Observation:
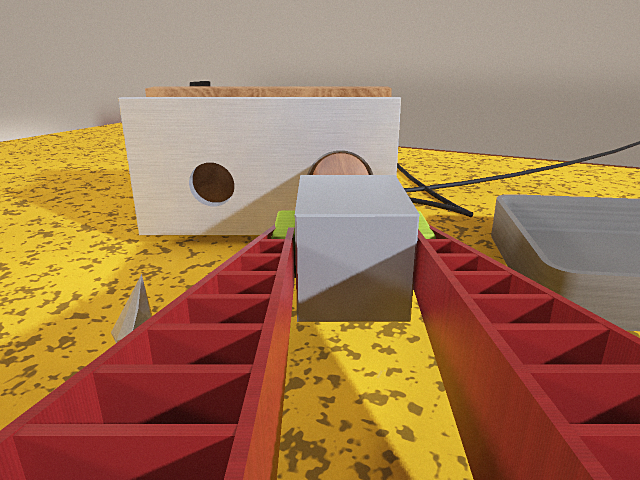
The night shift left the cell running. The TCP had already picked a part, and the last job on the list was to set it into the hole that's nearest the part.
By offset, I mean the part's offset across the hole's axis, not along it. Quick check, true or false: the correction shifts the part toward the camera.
False

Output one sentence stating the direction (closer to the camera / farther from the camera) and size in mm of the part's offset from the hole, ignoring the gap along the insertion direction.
The part is 2.0 mm closer to the camera.
